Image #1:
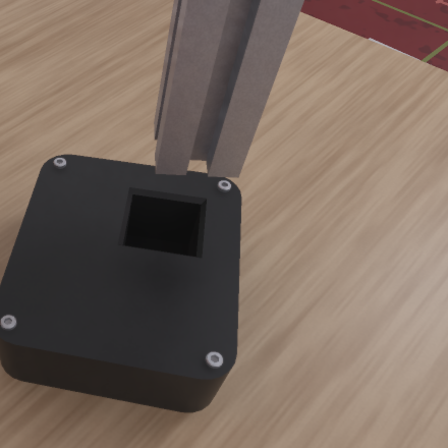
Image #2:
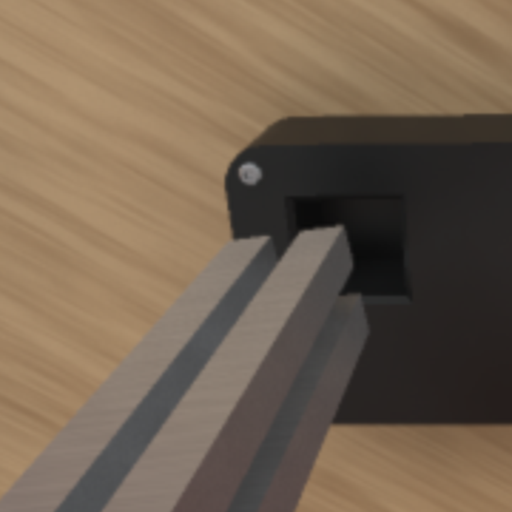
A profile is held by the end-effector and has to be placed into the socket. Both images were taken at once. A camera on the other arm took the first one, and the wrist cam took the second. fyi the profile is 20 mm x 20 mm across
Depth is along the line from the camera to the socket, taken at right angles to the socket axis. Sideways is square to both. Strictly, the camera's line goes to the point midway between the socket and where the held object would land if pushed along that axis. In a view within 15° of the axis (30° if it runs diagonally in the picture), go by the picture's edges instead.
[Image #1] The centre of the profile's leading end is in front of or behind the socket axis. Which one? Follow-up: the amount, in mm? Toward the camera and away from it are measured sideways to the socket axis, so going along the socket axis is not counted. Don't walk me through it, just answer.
3.3 mm behind
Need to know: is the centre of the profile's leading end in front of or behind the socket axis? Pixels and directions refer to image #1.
Behind
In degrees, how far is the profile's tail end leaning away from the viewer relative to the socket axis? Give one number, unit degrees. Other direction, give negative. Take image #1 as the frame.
0
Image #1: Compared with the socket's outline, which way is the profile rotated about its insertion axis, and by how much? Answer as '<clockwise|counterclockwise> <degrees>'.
counterclockwise 8
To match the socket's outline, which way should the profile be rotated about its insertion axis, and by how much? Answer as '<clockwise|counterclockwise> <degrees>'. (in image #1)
clockwise 8
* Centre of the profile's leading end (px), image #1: (194, 148)
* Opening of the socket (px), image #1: (163, 220)
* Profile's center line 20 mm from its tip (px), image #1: (213, 74)
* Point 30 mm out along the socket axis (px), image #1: (183, 134)
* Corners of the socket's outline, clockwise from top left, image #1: (133, 191), (202, 200), (197, 253), (123, 242)
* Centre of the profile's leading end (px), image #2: (300, 287)
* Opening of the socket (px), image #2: (349, 251)
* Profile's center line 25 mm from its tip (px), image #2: (255, 359)
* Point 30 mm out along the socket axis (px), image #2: (311, 321)
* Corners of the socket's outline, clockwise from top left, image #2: (291, 202), (398, 201), (405, 298), (303, 299)
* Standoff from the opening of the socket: 24.1 mm
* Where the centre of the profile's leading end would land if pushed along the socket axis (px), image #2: (332, 234)
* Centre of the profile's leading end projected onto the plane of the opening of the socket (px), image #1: (177, 215)
